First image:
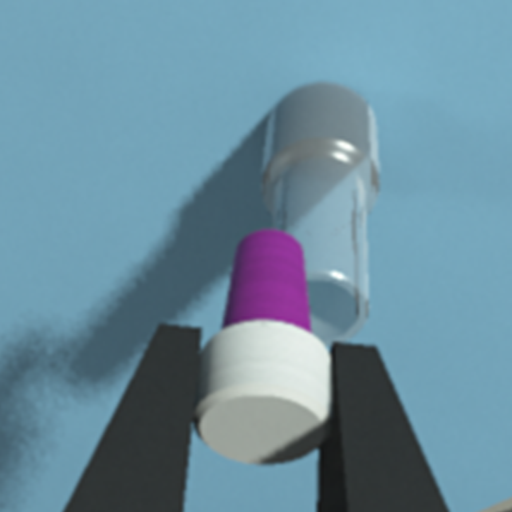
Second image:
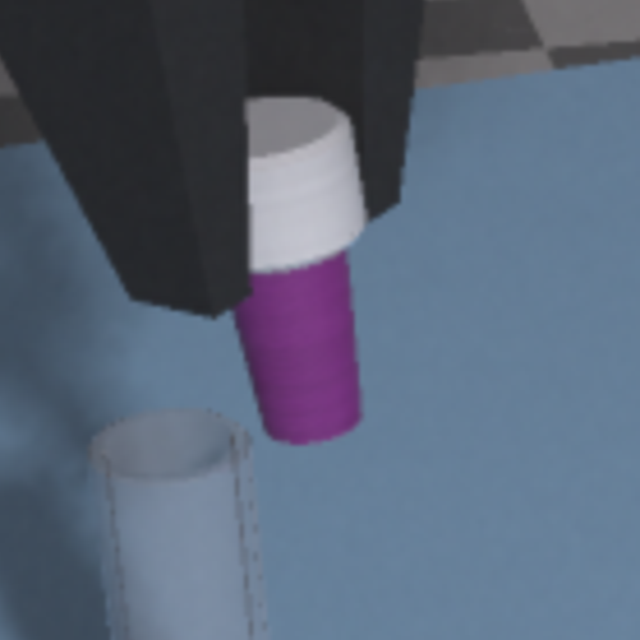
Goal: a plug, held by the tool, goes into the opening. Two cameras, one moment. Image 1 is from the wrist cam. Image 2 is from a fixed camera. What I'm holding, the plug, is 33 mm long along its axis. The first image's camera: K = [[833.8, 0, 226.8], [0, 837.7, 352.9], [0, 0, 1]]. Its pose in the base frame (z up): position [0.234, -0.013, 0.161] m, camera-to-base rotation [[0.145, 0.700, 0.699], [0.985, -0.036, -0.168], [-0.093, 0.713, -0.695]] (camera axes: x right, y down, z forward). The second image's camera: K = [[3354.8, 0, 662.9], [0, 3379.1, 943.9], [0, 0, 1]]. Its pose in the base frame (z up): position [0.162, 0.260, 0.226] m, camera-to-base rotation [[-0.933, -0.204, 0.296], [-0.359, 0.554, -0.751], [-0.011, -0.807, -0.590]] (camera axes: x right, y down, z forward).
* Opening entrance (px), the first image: (316, 311)
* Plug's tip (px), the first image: (269, 255)
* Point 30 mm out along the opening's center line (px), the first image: (312, 454)
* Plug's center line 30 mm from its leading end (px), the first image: (262, 413)
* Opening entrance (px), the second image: (169, 443)
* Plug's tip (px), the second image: (313, 421)
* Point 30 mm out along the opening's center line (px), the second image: (140, 179)
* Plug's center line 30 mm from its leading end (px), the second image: (265, 154)
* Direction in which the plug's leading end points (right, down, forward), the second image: [0.10, 0.81, 0.57]
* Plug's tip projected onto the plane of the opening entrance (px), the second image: (314, 439)
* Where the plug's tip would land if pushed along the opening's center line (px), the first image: (270, 246)
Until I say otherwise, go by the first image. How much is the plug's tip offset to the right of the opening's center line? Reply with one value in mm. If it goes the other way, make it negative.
-8
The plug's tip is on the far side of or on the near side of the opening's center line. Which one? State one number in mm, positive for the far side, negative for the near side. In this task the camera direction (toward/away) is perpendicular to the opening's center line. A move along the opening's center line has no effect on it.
-13
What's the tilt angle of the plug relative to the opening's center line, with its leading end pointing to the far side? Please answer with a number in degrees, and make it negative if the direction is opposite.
-5
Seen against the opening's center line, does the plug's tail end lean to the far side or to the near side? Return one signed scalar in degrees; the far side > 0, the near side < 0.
5
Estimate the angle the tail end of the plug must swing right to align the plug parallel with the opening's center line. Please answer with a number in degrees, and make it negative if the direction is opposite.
-2
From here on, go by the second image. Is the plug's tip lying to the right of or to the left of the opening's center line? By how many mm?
Right, 16 mm
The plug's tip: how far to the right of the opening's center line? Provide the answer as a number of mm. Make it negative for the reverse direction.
16
